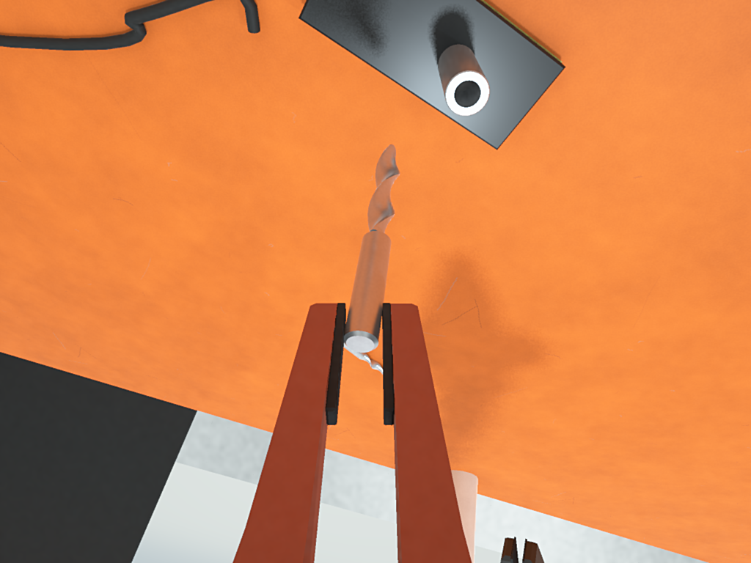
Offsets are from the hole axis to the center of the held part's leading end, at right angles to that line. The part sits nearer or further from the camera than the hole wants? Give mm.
Further, 6 mm.
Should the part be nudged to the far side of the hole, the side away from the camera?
No
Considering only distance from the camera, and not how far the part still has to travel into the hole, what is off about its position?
It is too far from the camera
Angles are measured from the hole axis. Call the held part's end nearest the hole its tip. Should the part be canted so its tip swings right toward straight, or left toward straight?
Left
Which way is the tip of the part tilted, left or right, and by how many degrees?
Right, 6 degrees
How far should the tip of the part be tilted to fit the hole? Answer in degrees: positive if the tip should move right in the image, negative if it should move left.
-6°
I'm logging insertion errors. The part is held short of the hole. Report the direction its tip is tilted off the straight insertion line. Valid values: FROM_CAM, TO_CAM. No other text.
TO_CAM
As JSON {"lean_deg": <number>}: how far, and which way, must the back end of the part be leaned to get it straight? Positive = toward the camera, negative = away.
{"lean_deg": 8}
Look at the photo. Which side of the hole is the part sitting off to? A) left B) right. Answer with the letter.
A
